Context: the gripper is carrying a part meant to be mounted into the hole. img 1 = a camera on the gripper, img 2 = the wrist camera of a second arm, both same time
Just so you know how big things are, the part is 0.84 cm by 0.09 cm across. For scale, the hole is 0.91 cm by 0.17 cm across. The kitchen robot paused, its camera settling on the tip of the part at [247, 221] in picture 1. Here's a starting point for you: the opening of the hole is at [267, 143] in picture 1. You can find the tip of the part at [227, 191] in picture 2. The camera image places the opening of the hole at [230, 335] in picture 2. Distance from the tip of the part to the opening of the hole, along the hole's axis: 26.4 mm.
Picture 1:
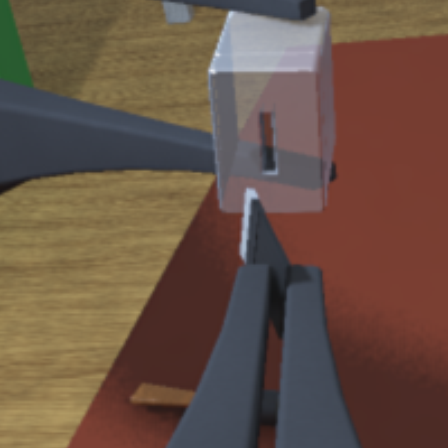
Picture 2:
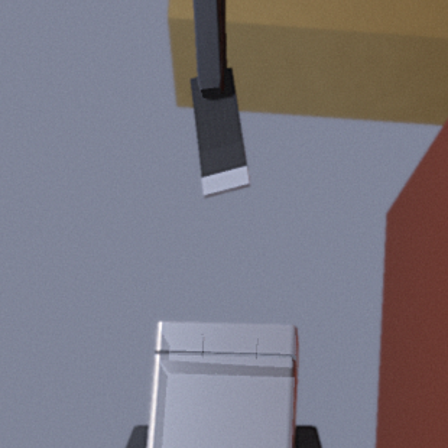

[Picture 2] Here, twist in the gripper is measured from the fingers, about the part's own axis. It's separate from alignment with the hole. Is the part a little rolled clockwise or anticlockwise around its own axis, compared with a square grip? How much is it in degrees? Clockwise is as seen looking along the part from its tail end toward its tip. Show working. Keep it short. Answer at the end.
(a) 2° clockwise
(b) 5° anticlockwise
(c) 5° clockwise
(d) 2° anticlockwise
Across its tip, its midline runs from [204, 197] to [250, 184]
Square in the fingers, that would run from [203, 195] to [250, 186]
So it's rolled about 5° clockwise
So: c

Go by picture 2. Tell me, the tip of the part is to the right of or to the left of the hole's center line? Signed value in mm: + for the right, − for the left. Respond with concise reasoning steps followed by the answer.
Tip at [227, 191], hole at [230, 335]
Gap along the axis ≈ 26.4 mm
Pushed straight in, it lands at [217, 335]
Its miss has a component of 12.7 px to the left
Scale that way ≈ 5.94 px/mm
Offset = 12.7 / 5.94 = 2.1 mm
So: -2.1

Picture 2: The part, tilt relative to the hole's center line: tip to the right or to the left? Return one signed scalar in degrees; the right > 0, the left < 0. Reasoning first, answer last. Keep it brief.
Tip at [227, 191]
20 mm back along its center line: [215, 108]
If it were straight, that would be at [233, 87]
The difference has a component of 16.8 px to the left
At about 5.49 px/mm, that's 16.8 / 5.49 = 3.1 mm
Its tail end leans asin(3.1 / 20) = 9° that way, so its tip points to the right
So: +9

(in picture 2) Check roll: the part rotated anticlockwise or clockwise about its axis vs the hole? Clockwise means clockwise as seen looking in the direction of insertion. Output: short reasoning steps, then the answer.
Across its tip, its midline runs from [204, 197] to [250, 184]
Matched to the hole, that would run from [203, 194] to [250, 187]
So it's rolled about 9° clockwise
So: clockwise

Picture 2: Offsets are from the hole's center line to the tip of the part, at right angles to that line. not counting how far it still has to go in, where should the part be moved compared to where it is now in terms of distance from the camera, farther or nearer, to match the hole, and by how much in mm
nearer, 0.6 mm

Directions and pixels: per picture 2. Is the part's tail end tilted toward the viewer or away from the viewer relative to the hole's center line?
away

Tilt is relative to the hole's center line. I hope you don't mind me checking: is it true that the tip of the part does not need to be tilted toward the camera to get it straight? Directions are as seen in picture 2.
Yes
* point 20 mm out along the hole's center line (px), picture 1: [251, 212]
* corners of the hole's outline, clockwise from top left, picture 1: [259, 114], [271, 114], [275, 172], [263, 172]
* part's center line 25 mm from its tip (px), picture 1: [279, 289]
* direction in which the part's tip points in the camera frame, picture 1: [-0.18, -0.31, 0.93]
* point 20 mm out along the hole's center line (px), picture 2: [237, 224]
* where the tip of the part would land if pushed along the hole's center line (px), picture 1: [269, 129]
